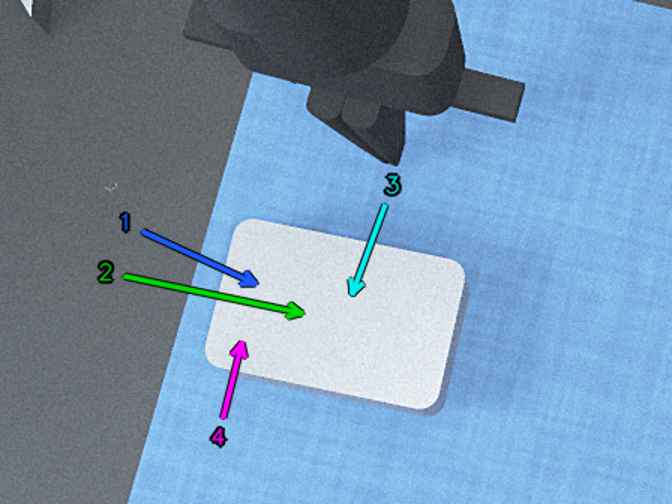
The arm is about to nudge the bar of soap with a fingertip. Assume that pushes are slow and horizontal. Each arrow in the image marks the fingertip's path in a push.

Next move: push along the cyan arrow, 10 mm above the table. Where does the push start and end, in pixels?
From [384, 205] to [352, 293]

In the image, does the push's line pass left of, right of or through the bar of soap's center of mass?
Through it

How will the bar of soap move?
It slides along with almost no turn.
